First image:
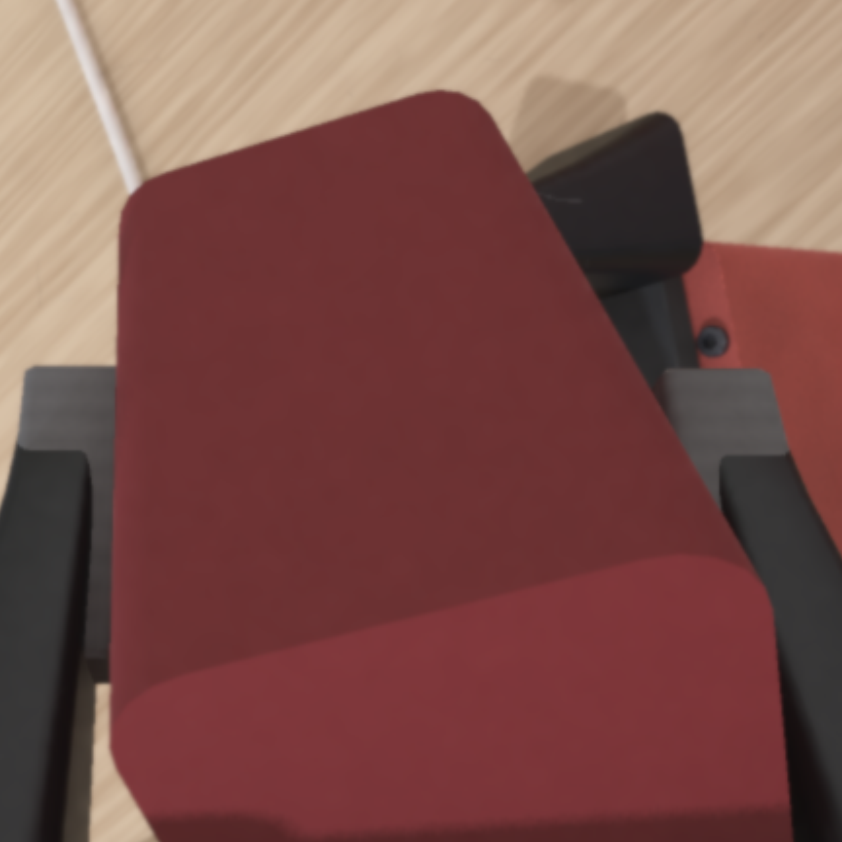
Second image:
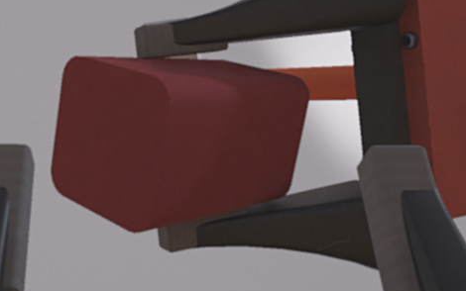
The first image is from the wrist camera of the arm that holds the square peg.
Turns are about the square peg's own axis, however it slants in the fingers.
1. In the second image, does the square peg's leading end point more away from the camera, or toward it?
toward
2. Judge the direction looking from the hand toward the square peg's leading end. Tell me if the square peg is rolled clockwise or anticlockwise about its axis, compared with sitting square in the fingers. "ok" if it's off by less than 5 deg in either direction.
anticlockwise
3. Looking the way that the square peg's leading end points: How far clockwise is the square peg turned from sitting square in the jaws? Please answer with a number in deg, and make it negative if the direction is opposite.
-17
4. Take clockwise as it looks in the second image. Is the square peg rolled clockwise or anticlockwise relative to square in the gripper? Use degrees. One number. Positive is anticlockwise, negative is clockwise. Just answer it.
-17
